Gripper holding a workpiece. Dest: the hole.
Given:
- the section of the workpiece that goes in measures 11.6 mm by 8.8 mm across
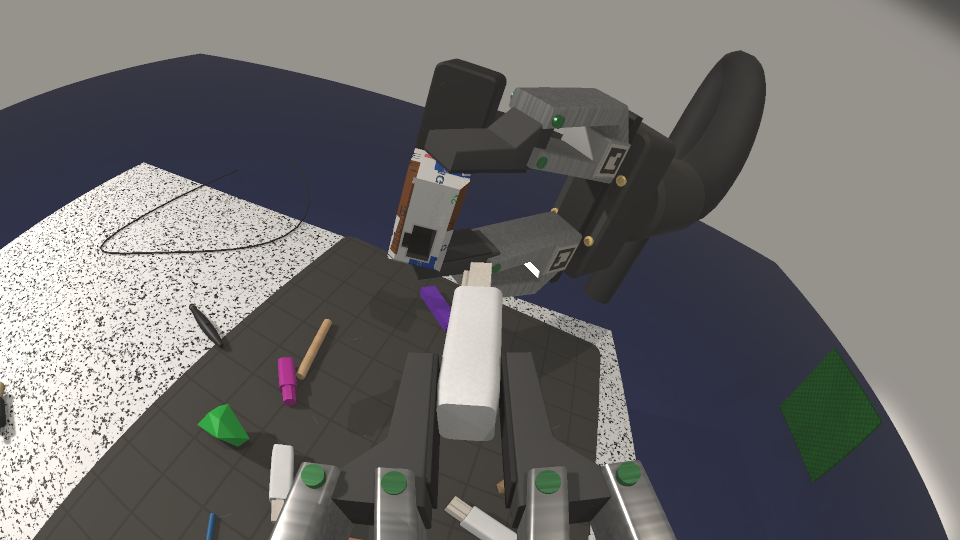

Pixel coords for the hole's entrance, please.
(421, 243)
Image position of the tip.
(481, 277)
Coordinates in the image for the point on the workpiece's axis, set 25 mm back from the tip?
(475, 329)
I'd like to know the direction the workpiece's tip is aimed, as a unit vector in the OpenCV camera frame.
[0.06, -0.55, 0.83]
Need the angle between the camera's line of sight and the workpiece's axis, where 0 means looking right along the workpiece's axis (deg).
35
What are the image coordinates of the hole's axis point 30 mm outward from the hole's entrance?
(409, 311)
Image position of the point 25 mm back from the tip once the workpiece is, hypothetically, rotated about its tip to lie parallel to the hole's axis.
(482, 334)
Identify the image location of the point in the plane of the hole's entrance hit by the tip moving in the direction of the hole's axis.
(481, 274)
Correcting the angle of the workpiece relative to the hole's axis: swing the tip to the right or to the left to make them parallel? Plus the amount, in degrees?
5° left
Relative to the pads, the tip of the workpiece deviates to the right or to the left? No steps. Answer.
right
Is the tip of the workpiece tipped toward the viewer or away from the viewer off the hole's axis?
away
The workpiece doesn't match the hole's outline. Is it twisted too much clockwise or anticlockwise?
anticlockwise
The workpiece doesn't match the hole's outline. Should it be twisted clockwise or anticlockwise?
clockwise
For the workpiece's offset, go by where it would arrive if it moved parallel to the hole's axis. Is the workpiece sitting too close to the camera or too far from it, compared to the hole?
Too far
